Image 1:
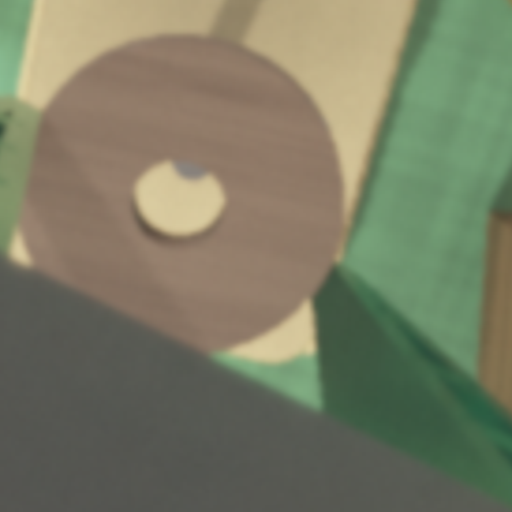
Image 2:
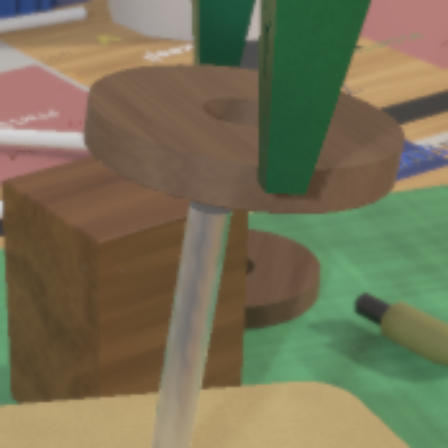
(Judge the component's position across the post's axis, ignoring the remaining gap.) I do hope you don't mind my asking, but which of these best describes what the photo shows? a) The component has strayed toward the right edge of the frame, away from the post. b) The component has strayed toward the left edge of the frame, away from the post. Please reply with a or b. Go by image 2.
a
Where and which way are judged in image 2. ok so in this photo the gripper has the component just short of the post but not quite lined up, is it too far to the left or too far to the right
too far to the right
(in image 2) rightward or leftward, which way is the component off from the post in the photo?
rightward
